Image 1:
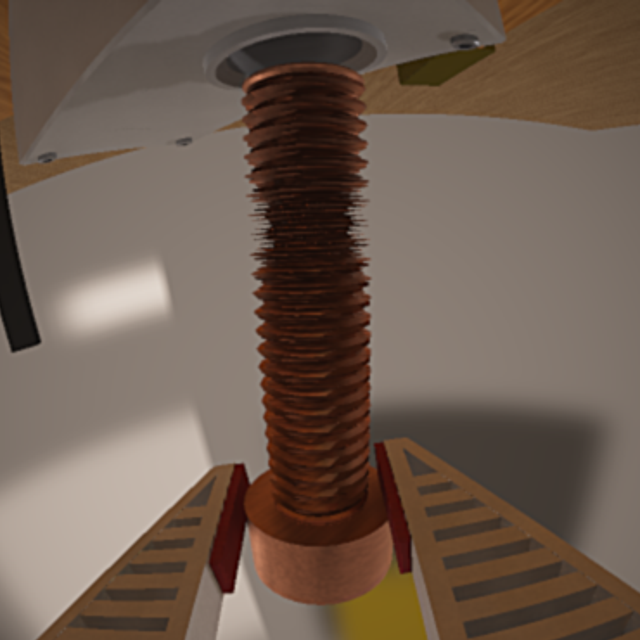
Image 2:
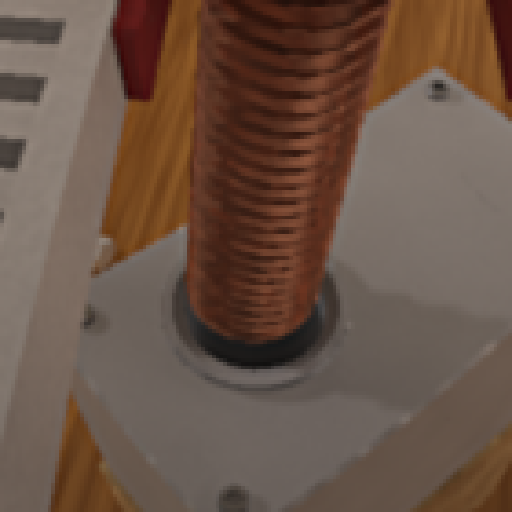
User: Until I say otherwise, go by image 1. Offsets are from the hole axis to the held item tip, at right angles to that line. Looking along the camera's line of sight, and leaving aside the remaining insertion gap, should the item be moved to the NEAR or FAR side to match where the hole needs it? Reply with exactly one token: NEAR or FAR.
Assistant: NEAR

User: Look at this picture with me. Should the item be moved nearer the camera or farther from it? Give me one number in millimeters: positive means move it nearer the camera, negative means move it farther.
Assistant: +1.3 mm

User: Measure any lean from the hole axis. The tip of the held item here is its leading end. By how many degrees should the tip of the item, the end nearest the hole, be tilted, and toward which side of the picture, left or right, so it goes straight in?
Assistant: 6° to the left

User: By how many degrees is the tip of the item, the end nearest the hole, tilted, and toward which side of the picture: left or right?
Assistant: 6° to the right

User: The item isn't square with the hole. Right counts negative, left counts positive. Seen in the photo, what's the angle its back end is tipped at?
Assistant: 6°

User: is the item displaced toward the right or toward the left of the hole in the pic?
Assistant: toward the right

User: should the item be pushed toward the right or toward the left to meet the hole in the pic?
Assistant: toward the left
